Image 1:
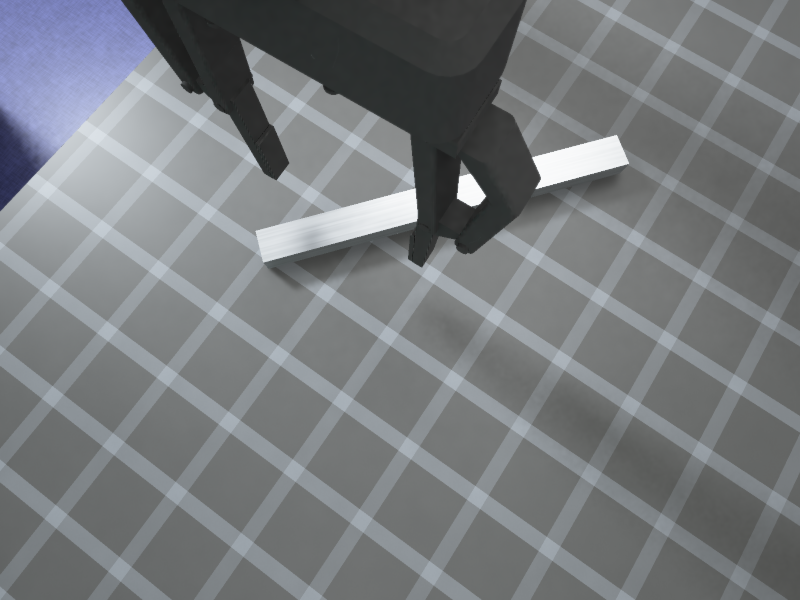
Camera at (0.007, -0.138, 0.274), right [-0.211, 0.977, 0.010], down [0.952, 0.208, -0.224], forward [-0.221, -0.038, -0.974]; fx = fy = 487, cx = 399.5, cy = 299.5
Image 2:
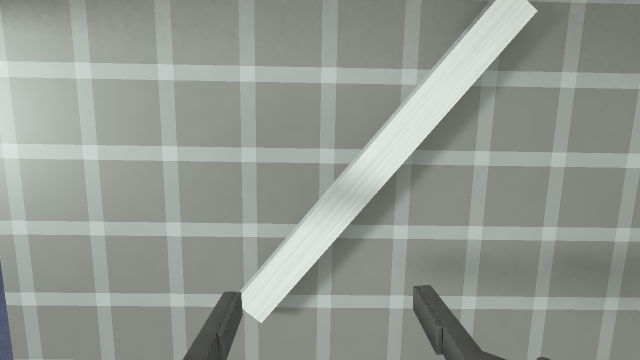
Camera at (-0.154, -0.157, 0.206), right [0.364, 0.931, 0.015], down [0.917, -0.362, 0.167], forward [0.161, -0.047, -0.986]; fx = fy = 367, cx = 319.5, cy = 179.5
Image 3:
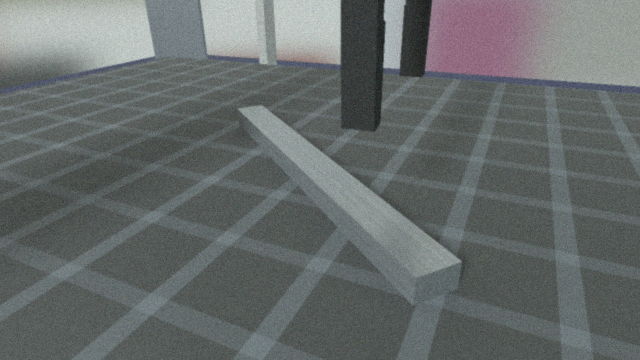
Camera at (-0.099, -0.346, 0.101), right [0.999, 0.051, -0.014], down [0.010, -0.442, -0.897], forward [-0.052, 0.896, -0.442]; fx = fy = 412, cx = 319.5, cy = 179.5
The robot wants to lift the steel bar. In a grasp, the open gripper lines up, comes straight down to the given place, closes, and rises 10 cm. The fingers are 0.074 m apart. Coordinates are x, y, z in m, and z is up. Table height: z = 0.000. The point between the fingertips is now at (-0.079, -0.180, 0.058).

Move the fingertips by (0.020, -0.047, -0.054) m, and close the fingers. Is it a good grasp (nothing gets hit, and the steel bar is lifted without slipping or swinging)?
No.

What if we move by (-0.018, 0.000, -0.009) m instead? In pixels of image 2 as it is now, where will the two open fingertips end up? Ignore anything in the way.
(229, 257) and (394, 252)

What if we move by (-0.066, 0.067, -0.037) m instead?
(328, 103) and (477, 99)

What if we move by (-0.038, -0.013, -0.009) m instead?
(185, 228) and (352, 223)

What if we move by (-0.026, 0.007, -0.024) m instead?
(243, 227) and (395, 222)
